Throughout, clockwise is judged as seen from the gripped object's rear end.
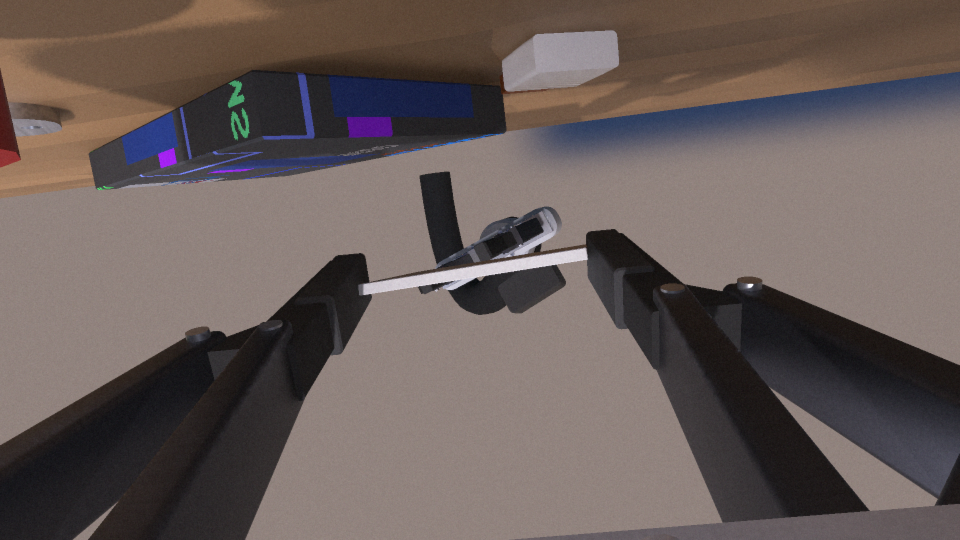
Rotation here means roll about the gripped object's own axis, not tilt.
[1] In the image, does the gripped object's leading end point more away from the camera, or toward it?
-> Away

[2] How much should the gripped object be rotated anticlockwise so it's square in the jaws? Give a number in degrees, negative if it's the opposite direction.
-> -4
